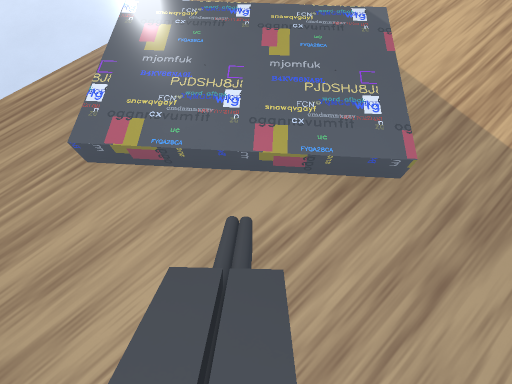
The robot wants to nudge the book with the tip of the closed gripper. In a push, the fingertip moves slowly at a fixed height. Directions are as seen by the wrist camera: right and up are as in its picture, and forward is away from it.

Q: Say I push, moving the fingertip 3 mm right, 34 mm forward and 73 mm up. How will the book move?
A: It slides along with almost no turn.

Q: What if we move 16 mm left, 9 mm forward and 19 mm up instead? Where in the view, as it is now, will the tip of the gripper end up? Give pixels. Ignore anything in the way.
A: [210, 197]

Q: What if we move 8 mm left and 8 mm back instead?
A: [221, 238]
